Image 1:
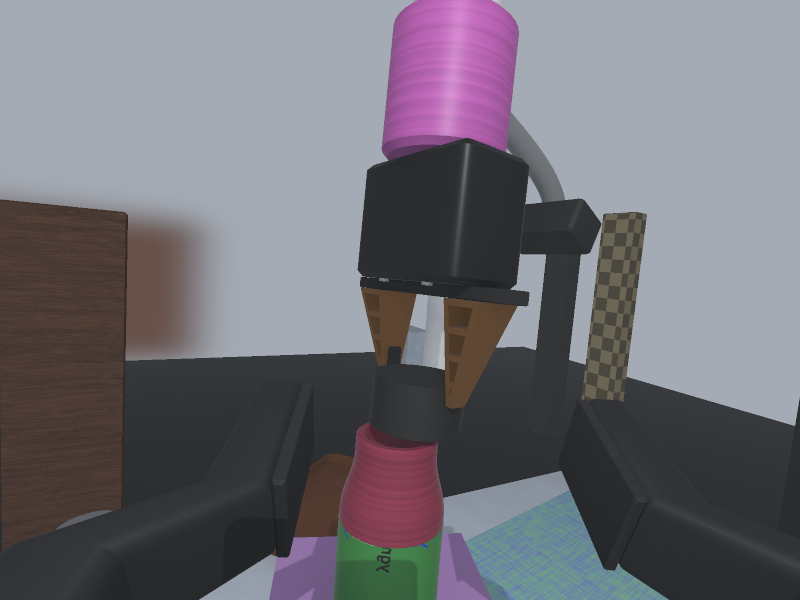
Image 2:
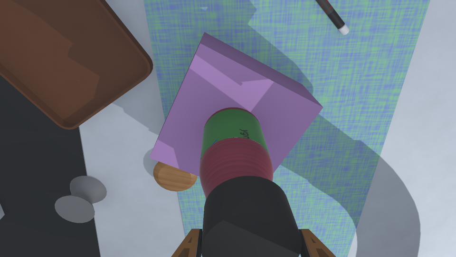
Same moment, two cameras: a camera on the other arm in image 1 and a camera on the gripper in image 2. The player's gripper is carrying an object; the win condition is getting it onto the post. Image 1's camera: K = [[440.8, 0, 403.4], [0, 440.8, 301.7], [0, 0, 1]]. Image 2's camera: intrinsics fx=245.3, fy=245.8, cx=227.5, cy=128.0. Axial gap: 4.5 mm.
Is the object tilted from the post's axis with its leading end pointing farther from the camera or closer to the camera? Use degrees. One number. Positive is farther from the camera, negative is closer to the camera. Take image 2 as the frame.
+3

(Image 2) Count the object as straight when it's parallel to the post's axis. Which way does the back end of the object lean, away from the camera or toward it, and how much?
Toward the camera, 3 degrees.

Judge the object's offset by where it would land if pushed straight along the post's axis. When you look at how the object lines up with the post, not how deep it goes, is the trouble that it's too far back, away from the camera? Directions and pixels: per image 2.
No

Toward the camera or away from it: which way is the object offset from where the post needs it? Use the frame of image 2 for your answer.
Toward
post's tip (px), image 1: (397, 433)
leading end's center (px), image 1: (414, 424)
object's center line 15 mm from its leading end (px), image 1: (418, 394)
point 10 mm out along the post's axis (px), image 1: (399, 413)
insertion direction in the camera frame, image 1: [-0.08, 0.99, 0.09]
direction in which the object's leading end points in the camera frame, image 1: [-0.12, 0.99, 0.07]
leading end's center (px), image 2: (246, 209)
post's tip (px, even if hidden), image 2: (240, 213)
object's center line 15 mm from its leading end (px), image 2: (249, 232)
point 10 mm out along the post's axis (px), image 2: (241, 228)
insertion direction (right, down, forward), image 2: [-0.03, -0.48, 0.87]
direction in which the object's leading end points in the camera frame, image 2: [-0.04, -0.44, 0.90]
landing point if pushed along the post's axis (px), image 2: (245, 203)
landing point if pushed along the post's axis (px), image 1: (414, 432)

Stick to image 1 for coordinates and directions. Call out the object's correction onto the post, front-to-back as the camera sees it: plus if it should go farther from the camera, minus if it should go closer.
-2.9 mm

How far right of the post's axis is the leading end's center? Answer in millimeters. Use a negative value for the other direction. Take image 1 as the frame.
+8.0

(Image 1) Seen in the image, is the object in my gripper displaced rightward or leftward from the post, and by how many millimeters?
Rightward, 8.0 mm

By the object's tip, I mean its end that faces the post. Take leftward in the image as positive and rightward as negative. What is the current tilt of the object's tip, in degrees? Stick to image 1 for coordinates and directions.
2°
